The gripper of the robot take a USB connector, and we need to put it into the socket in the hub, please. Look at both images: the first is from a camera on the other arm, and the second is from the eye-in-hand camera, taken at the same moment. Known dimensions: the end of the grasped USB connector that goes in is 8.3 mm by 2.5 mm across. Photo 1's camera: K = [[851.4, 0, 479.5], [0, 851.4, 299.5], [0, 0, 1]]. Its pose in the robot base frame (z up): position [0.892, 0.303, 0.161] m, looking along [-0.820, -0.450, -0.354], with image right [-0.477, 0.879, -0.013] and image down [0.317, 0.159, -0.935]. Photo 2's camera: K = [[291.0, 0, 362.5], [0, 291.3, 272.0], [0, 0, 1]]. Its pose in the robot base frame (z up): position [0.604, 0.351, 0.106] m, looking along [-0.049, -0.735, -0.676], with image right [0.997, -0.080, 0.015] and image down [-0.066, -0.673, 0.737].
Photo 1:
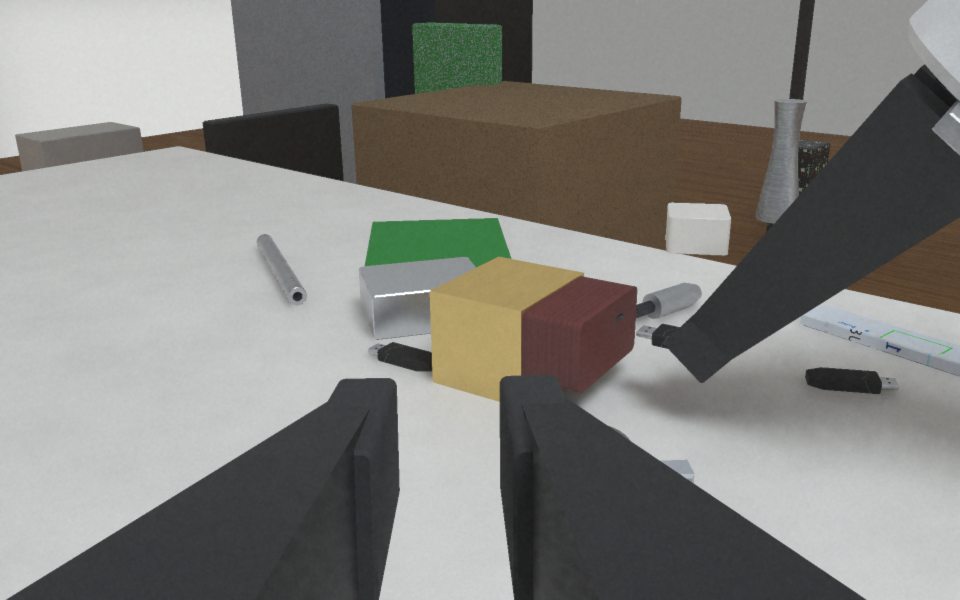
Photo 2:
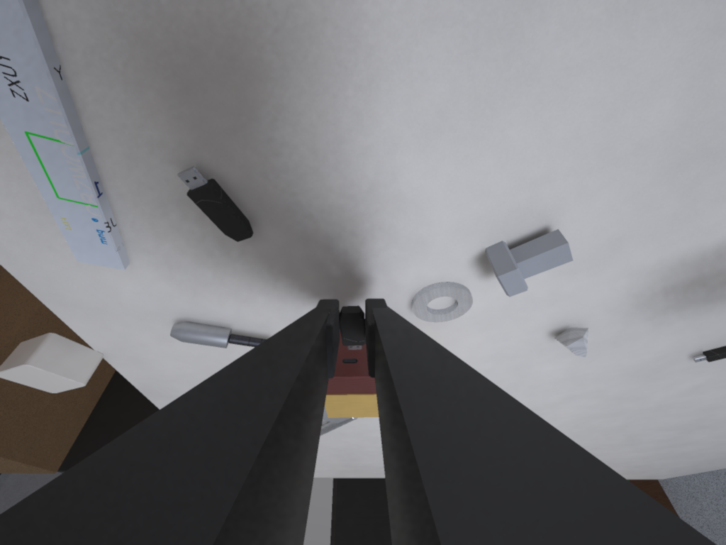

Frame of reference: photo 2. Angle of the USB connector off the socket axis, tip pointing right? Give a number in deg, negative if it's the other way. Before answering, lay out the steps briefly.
Tip at [354, 347]
30 mm back along its center line: [351, 315]
If it were straight, that would be at [353, 316]
The difference has a component of 2.2 px left
At about 2.17 px/mm, that's 2.2 / 2.17 = 1.0 mm
Its tail end leans asin(1.0 / 30) = 2° that way, so its tip points right
So: 2
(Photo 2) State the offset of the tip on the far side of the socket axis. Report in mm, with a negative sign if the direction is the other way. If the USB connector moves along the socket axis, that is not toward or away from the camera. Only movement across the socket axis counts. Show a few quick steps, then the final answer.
Photo 2: tip at [354, 347], socket at [350, 360]
Photo 1: tip at [639, 330], socket at [619, 317]
Let g be the gap along the axis, d the offset away from photo 2's camera, and s the offset to the right in photo 2
s ≈ 2.9 mm
In photo 2 it looks 6.5 mm out along the axis: 0.43 g + 0.9 d - 0.02 s = 6.5
In photo 1 it looks 8.7 mm out along the axis: 0.93 g + 0.17 d - 0.33 s = 8.7
Solving: g = 9.9 mm, d = 2.5 mm
So: 2.5
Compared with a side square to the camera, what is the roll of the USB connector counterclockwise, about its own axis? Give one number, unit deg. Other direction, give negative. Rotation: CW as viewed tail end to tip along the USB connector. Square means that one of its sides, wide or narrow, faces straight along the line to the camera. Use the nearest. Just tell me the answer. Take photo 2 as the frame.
-5
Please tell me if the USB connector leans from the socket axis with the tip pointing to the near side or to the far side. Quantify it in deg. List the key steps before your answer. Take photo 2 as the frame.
If it were straight, the USB connector would be seen about 28° from end-on
It's seen about 29° from end-on
Its tail end leans 29 - 28 = 1° to the far side, so its tip points to the near side
So: 1° to the near side
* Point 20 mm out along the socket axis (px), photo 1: [666, 327]
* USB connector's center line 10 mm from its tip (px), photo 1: [664, 335]
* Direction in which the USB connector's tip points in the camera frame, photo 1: [-0.85, -0.18, 0.49]
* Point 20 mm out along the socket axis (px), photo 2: [348, 342]
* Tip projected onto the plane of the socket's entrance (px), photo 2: [355, 356]
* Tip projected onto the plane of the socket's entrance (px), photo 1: [616, 325]
